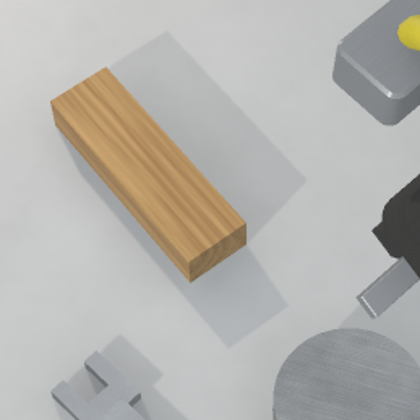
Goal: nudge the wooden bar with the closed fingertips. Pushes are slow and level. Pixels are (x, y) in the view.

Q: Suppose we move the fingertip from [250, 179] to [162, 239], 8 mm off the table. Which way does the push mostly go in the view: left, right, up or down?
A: left

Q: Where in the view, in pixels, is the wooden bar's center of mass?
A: [147, 172]

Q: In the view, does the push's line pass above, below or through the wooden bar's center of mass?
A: Below it

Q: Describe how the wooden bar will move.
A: It slides, and turns clockwise by about 30° (seen from above).
